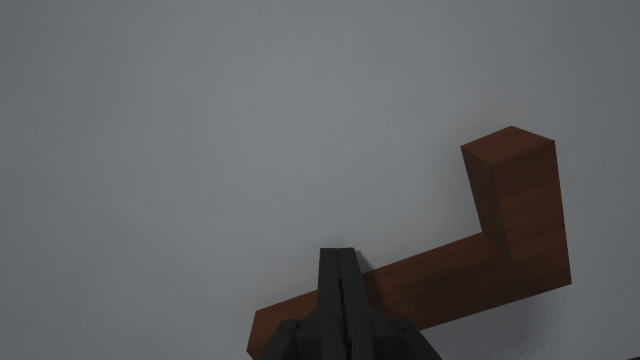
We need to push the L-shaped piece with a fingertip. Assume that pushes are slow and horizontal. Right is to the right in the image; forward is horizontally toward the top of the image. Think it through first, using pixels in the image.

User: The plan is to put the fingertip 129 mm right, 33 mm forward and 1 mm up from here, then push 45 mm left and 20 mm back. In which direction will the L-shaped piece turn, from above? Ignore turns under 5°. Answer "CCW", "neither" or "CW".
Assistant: Center of mass: [418, 276]
Path: [596, 207] to [497, 240]
The line of the push goes through the center of mass.
That leaves almost no lever to turn it.
Answer: neither
